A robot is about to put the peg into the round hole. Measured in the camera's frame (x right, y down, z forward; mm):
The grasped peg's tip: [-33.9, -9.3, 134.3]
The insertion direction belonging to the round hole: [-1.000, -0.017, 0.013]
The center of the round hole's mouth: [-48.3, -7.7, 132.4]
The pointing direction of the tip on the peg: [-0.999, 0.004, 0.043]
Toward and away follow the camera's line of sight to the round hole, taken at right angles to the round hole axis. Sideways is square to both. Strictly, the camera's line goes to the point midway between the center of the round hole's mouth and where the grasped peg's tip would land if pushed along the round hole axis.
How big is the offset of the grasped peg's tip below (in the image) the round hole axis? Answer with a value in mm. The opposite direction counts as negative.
-1.7
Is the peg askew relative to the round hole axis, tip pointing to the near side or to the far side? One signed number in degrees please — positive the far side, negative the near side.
+1.6
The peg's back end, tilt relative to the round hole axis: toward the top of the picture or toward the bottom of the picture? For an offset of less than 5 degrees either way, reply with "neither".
neither
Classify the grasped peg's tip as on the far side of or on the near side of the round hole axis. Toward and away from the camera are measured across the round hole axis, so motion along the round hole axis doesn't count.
far side
